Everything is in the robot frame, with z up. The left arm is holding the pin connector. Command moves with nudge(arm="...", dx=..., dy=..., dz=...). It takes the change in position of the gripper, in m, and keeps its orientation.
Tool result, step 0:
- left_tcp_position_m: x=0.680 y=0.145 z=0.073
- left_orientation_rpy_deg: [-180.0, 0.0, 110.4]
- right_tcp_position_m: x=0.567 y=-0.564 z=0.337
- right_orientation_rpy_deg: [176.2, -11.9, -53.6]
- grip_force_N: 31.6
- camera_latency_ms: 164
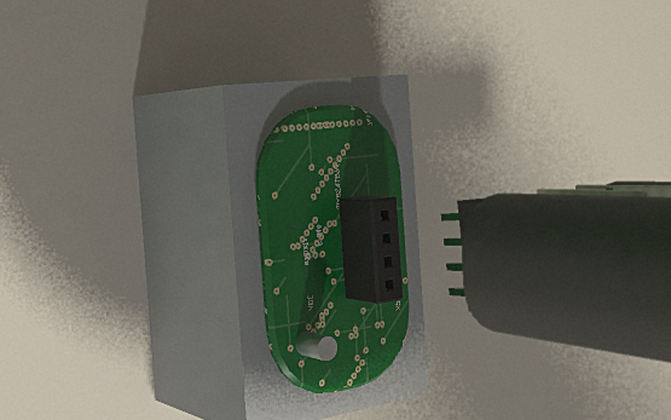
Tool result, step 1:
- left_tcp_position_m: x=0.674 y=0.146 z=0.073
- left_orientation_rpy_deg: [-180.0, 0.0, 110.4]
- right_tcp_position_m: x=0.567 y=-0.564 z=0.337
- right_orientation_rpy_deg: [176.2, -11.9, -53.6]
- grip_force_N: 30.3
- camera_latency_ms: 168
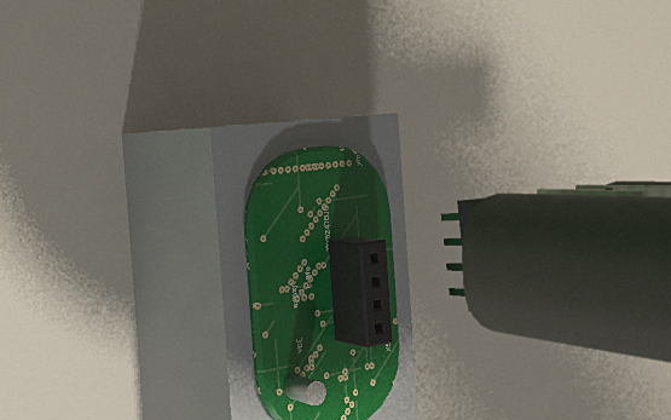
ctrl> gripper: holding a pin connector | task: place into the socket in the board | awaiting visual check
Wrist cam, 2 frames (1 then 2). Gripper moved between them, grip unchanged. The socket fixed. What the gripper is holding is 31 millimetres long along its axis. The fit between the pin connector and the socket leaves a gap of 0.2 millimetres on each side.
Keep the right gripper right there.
nudge(arm="right", dx=0.000, dy=0.000, dz=0.000)
